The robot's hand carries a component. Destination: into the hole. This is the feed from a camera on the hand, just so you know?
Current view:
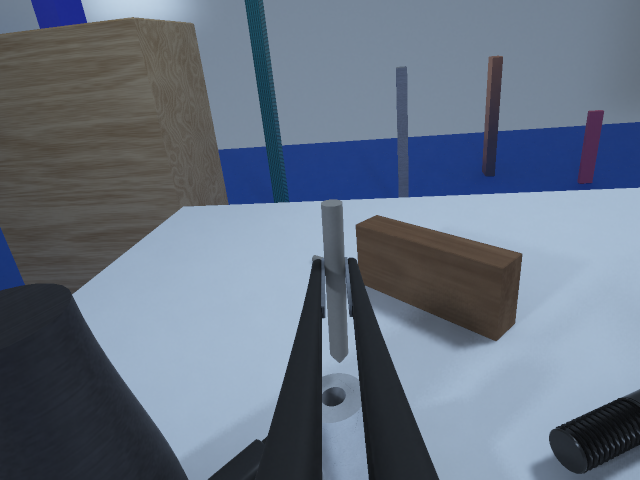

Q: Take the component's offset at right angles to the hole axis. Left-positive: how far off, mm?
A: -5.3 mm
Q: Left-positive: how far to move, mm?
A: 5.3 mm
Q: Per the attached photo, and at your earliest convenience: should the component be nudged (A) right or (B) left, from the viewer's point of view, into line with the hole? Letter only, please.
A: B
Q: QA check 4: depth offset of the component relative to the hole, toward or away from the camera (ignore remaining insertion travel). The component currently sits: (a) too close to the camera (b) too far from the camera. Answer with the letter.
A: b
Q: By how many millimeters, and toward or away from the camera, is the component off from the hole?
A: 9.8 mm away from the camera.
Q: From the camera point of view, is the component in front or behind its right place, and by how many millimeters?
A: Behind, 9.8 mm
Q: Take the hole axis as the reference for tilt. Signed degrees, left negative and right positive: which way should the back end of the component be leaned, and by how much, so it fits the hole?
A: -9°
